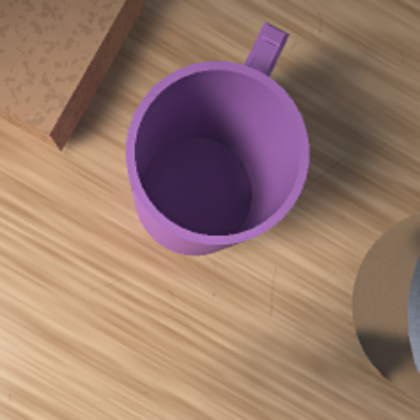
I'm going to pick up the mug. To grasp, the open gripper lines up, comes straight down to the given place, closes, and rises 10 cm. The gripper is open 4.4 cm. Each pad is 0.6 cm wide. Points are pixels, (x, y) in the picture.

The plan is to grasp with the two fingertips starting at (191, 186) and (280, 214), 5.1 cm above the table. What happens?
It's held firmly, and lifts cleanly.
